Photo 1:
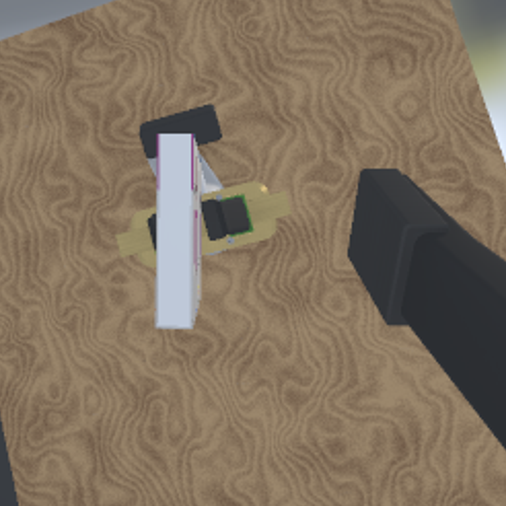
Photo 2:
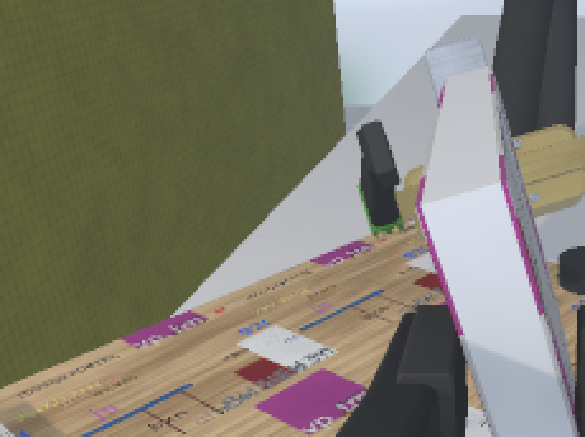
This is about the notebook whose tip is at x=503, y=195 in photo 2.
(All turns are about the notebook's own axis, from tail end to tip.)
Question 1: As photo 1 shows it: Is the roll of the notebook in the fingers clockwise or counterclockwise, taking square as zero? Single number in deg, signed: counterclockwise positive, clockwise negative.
-15

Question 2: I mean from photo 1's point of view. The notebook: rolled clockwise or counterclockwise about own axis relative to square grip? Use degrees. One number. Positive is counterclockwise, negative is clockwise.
-15

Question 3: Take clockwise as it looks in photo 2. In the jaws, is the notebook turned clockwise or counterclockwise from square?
counterclockwise
